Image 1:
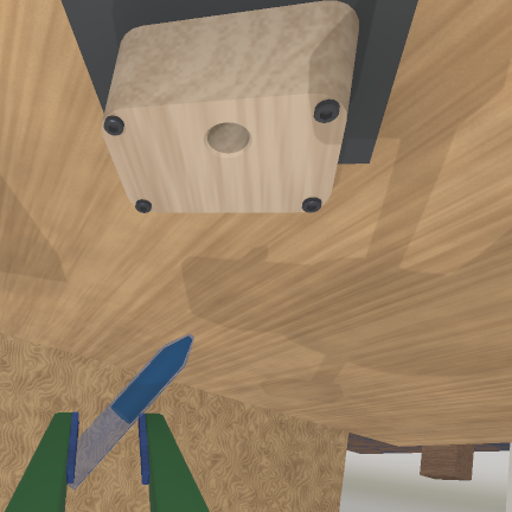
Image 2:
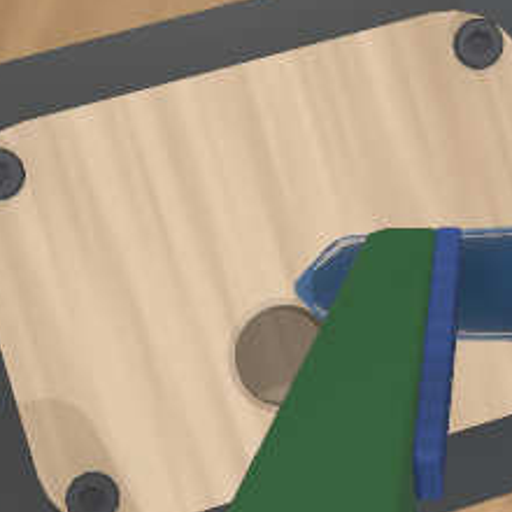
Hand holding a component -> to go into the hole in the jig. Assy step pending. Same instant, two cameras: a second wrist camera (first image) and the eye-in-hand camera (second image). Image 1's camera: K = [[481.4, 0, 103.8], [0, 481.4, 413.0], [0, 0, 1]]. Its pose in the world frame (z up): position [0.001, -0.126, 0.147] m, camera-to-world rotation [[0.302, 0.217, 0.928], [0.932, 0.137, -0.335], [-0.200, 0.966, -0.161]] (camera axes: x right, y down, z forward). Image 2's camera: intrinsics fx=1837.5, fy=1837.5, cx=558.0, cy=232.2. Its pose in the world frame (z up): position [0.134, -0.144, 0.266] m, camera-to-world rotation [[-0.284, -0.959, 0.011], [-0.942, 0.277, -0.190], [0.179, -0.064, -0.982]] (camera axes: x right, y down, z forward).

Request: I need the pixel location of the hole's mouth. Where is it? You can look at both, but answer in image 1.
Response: (227, 140)
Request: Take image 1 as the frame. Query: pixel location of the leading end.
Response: (191, 336)
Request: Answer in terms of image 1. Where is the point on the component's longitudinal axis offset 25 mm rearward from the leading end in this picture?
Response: (137, 396)
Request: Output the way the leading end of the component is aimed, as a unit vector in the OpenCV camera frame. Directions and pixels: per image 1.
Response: [0.67, -0.73, 0.13]
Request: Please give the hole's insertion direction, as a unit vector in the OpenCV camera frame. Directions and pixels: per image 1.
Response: [0.20, -0.97, 0.16]
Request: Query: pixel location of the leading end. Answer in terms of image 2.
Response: (304, 287)
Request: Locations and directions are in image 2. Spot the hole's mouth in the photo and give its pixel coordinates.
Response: (286, 355)
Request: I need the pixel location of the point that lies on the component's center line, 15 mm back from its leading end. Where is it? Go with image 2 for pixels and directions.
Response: (400, 285)
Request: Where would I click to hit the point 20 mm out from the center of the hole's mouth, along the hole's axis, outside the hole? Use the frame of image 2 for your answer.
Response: (292, 356)
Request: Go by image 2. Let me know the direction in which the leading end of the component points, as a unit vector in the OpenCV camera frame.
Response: [-0.65, 0.03, 0.76]
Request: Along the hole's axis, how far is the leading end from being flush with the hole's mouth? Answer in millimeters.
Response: 61.9 mm
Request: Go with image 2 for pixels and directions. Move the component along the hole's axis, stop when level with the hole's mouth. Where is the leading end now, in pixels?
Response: (283, 304)
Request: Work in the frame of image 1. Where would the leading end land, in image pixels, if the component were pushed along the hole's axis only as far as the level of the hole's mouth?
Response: (224, 155)
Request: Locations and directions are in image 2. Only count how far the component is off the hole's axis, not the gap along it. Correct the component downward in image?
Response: Yes
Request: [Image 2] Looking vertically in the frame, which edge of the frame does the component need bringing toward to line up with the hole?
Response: The bottom edge
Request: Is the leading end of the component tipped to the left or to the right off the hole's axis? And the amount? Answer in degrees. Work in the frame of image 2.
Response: 30° left
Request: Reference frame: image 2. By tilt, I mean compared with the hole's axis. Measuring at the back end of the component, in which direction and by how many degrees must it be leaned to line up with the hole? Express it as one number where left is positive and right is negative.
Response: +30°
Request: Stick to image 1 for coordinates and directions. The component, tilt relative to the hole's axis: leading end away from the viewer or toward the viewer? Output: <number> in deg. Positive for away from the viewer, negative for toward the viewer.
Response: 4
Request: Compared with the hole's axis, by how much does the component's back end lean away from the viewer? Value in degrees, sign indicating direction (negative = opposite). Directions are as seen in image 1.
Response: -4
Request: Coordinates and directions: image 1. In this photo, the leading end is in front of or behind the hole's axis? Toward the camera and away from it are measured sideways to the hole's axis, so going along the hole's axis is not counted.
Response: behind
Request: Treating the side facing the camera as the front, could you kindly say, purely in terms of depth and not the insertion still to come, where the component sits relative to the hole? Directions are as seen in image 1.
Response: Behind it
